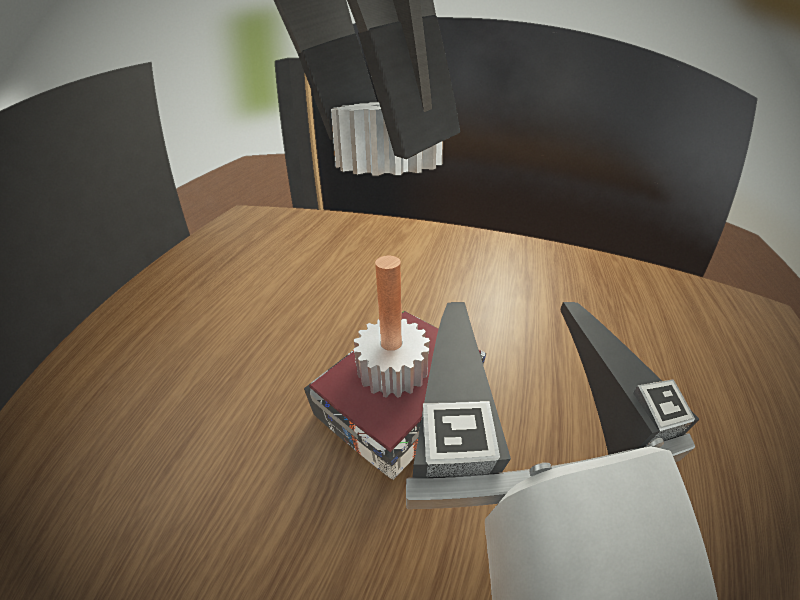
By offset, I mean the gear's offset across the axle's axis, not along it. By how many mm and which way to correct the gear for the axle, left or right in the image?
1.7 mm left

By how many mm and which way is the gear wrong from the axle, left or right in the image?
1.7 mm right

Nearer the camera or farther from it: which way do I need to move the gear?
Nearer the camera.

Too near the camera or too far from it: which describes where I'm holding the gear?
Too far from it.
